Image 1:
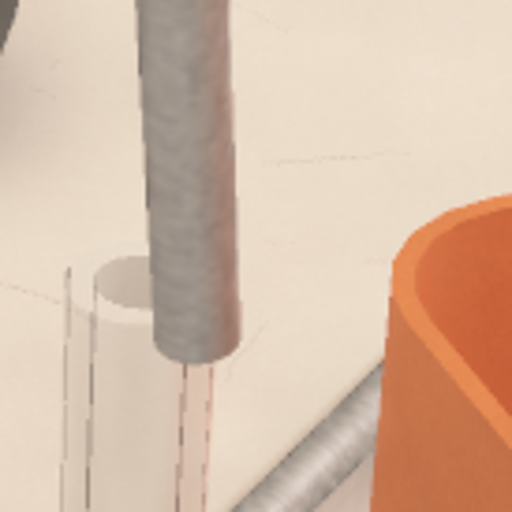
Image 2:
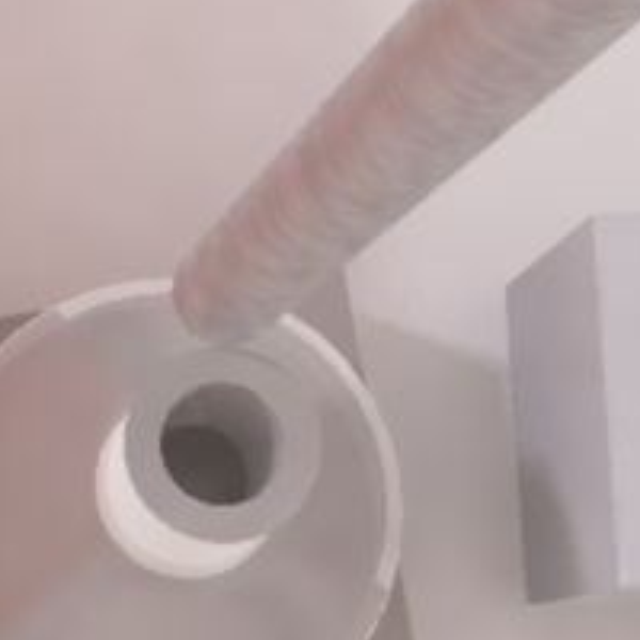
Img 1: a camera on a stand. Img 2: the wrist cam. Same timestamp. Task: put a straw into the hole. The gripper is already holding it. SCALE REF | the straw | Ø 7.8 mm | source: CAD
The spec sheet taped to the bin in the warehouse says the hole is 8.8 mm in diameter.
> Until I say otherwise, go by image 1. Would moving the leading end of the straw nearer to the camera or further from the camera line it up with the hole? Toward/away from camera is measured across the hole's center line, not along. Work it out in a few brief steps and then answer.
Tip at (197, 337), hole at (142, 282)
Gap along the axis ≈ 0.6 mm
Pushed straight in, it lands at (197, 342)
Its miss has a component of 58.0 px nearer to the camera
Scale that way ≈ 6.17 px/mm
Offset = 58.0 / 6.17 = 9.4 mm
So: further

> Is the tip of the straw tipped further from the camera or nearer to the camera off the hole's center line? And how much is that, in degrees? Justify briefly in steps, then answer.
If it were straight, the straw would be seen about 56° from end-on
It's seen about 51° from end-on
Its upper end leans 56 - 51 = 5° nearer to the camera, so its tip points further from the camera
So: 5 deg further

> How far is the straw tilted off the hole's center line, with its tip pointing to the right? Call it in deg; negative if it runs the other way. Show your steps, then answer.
Tip at (197, 337)
30 mm back along its center line: (184, 57)
If it were straight, that would be at (214, 40)
The difference has a component of 28.7 px to the left
At about 11.99 px/mm, that's 28.7 / 11.99 = 2.4 mm
Its upper end leans asin(2.4 / 30) = 5° that way, so its tip points to the right
So: 5
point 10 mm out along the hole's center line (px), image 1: (146, 188)
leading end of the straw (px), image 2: (225, 292)
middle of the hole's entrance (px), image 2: (222, 444)
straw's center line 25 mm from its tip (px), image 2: (304, 217)
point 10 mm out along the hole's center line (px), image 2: (234, 430)
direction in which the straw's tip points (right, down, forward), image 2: [-0.07, 0.19, 0.98]
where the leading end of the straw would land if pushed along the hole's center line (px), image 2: (224, 294)

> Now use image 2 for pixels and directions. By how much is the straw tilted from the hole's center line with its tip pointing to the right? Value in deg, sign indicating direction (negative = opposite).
-7

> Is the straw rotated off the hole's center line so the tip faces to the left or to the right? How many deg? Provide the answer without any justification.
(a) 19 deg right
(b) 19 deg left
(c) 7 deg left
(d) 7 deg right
c
